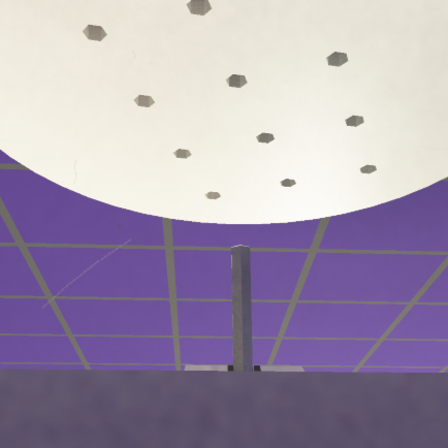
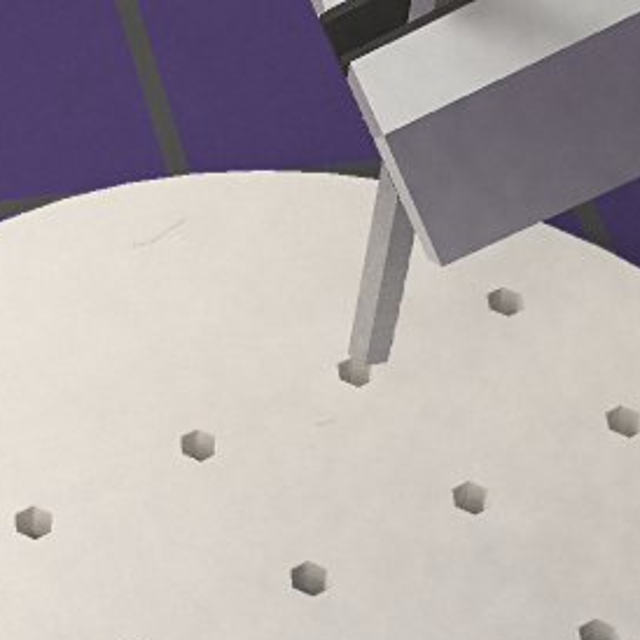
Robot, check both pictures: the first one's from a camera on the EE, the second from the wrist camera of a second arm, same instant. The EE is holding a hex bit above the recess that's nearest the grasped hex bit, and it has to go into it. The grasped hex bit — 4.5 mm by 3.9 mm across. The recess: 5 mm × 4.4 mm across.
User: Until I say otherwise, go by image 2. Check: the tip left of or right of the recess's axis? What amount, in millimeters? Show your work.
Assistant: Tip at [369, 351], recess at [310, 578]
Gap along the axis ≈ 39.9 mm
Pushed straight in, it lands at [309, 583]
Its miss has a component of 0.3 px left
Scale that way ≈ 8.93 px/mm
Offset = 0.3 / 8.93 = 0.0 mm
=> 0.0 mm
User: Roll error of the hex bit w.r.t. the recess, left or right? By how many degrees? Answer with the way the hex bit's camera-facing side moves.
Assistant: Left, 19°
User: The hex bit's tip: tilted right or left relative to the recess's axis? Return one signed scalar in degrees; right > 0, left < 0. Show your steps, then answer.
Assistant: Tip at [369, 351]
10 mm back along its center line: [383, 282]
If it were straight, that would be at [388, 280]
The difference has a component of 4.4 px left
At about 10.85 px/mm, that's 4.4 / 10.85 = 0.4 mm
Its back end leans asin(0.4 / 10) = 2° that way, so its tip points right
=> +2
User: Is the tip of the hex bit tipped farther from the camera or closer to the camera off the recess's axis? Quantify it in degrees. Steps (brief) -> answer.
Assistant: Tip at [369, 351]
10 mm back along its center line: [383, 282]
If it were straight, that would be at [388, 280]
The difference has a component of 2.8 px closer to the camera
At about 7.7 px/mm, that's 2.8 / 7.7 = 0.4 mm
Its back end leans asin(0.4 / 10) = 2° that way, so its tip points farther from the camera
=> Farther, 2°
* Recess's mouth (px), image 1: [236, 81]
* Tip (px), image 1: [240, 248]
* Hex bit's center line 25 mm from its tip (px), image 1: [242, 364]
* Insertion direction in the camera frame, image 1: [-0.01, -0.97, 0.23]
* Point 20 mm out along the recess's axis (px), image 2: [338, 470]
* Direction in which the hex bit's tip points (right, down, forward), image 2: [0.07, 0.56, 0.83]
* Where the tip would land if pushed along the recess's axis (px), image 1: [239, 82]
